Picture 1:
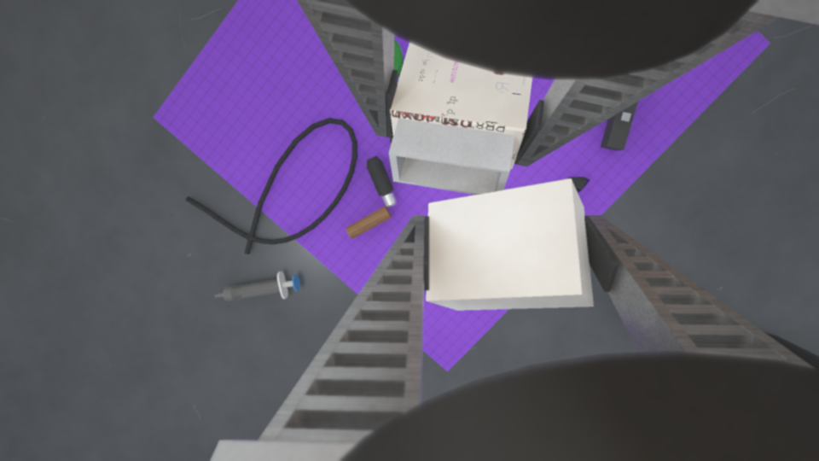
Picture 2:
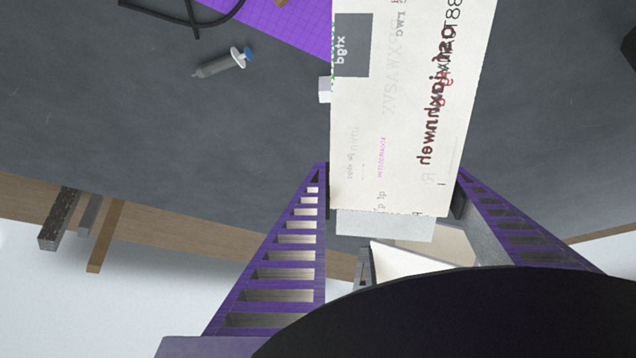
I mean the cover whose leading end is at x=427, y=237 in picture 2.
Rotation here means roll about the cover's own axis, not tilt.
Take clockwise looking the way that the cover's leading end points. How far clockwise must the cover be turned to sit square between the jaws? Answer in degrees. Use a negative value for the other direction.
27

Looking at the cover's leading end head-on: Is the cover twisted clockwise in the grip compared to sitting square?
yes

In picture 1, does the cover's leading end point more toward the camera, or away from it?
away
